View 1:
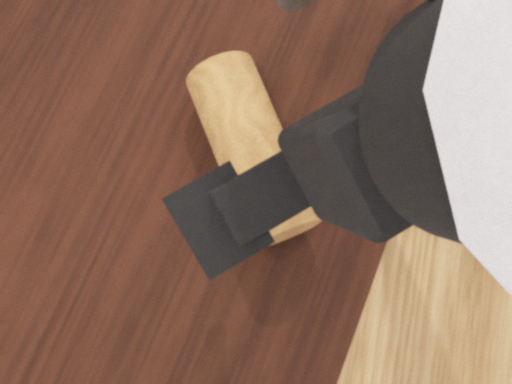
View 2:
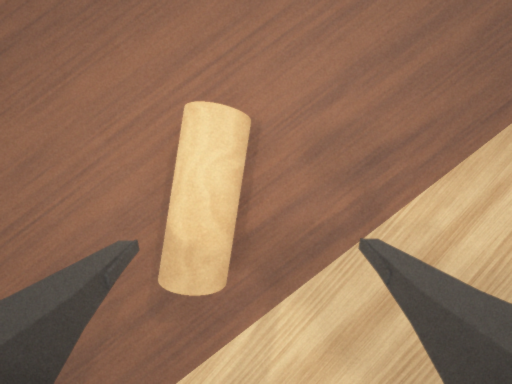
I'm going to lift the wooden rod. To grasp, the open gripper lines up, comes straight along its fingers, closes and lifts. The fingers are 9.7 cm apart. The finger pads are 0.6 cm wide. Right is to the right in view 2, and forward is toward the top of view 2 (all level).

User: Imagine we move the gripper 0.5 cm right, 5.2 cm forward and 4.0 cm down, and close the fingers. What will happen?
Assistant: It's held firmly, and lifts cleanly.

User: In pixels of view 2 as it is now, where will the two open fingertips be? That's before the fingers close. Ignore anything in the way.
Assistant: (180, 144) and (336, 144)
